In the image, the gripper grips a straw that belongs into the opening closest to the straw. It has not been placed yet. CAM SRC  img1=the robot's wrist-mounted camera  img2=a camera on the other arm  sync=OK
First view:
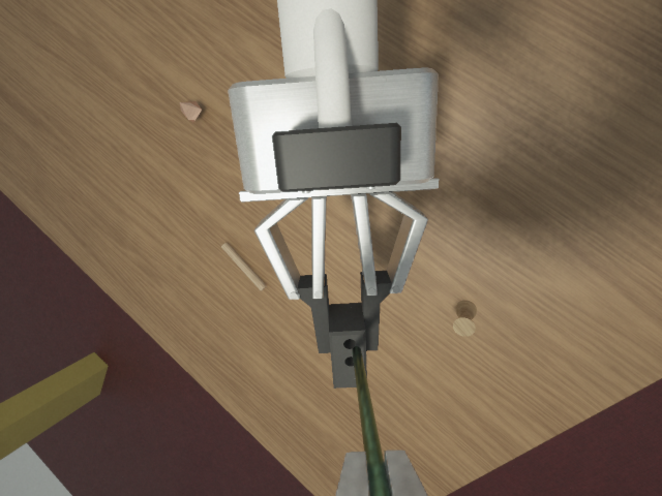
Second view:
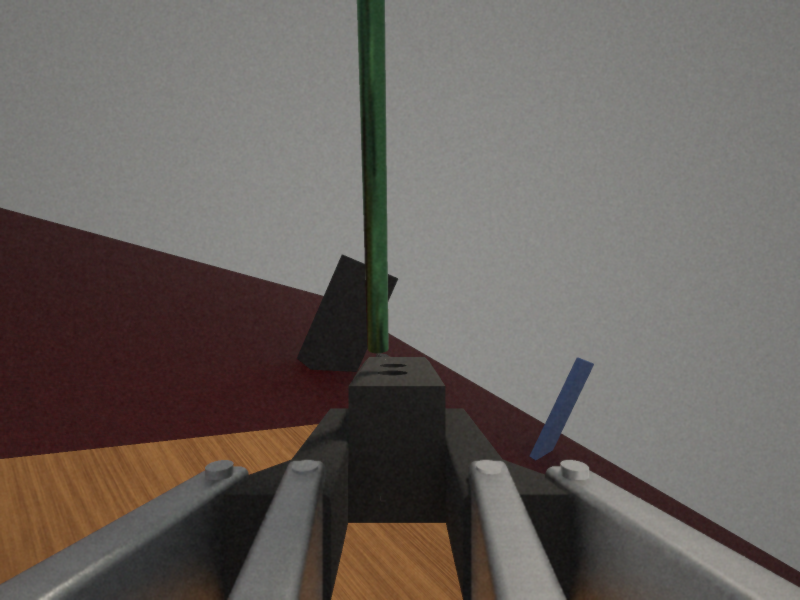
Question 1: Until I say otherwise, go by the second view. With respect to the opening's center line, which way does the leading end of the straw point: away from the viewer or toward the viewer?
Away
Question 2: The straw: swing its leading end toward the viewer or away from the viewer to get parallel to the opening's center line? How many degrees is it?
22.0° toward
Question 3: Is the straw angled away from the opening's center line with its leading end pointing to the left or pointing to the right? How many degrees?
0.8° right
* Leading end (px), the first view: (356, 350)
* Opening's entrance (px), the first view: (349, 344)
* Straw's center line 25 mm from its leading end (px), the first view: (359, 367)
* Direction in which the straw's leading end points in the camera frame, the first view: [0.02, -0.02, 1.00]
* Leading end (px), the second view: (378, 348)
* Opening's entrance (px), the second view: (392, 372)
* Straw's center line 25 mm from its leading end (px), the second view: (375, 250)
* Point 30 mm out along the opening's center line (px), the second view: (392, 253)
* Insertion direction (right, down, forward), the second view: [0.00, 1.00, -0.05]
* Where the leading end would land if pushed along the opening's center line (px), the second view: (377, 372)
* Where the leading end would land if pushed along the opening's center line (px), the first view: (355, 343)
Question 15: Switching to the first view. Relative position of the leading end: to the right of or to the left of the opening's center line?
Right
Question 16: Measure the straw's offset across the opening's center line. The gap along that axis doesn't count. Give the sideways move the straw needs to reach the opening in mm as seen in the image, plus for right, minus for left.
-3.7 mm
